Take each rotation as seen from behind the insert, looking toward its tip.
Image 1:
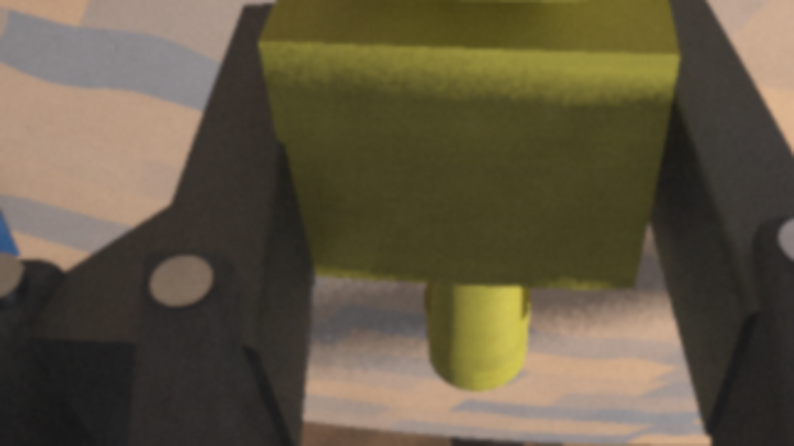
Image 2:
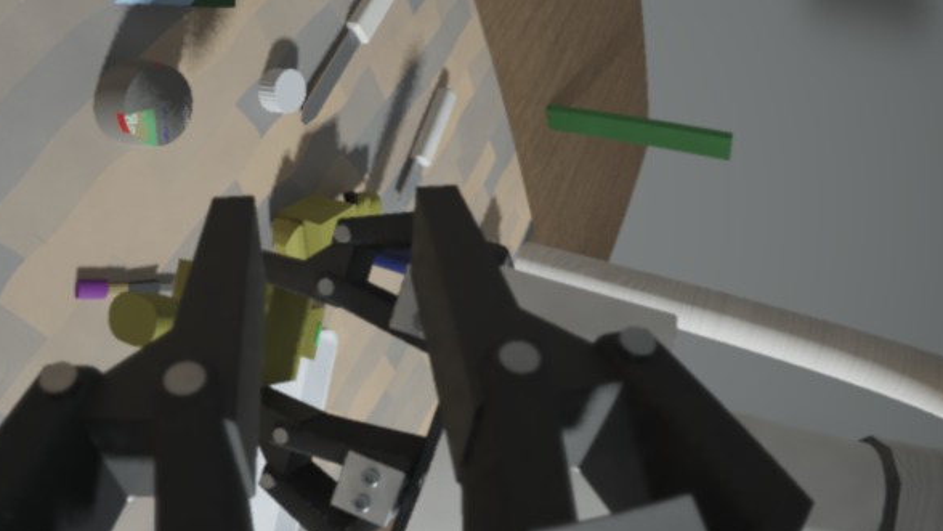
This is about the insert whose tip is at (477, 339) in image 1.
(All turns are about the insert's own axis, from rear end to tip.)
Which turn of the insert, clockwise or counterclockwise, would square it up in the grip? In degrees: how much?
counterclockwise, 6 deg

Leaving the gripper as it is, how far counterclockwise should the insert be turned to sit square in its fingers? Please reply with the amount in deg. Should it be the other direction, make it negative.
6

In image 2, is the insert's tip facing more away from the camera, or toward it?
toward
